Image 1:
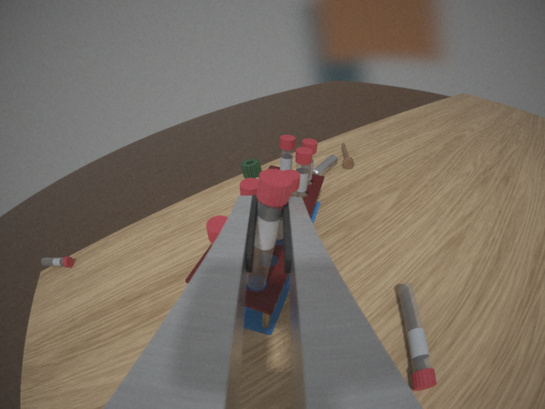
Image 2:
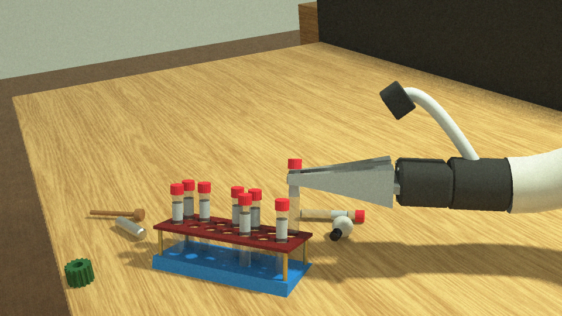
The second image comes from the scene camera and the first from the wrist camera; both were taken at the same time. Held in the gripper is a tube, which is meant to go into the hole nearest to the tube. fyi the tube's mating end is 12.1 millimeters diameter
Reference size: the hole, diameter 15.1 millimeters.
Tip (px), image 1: (255, 283)
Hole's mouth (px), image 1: (256, 281)
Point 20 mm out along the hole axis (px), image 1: (255, 262)
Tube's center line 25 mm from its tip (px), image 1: (260, 258)
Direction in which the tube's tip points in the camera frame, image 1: [-0.16, 0.78, 0.60]
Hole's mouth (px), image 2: (290, 234)
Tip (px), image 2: (293, 232)
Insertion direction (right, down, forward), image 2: [-0.01, 0.98, 0.20]
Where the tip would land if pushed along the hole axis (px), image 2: (293, 234)
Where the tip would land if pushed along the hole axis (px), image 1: (255, 285)
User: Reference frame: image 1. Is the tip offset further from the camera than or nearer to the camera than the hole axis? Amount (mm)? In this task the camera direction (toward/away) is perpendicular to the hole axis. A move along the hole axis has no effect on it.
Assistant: Nearer, 3.2 mm
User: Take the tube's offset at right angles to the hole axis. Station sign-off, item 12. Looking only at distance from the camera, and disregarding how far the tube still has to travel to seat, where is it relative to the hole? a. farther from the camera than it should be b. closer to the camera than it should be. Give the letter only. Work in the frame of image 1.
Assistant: b
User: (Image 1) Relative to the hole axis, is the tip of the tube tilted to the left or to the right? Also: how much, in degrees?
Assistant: Left, 8 deg
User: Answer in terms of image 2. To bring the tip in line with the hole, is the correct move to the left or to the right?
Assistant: Left
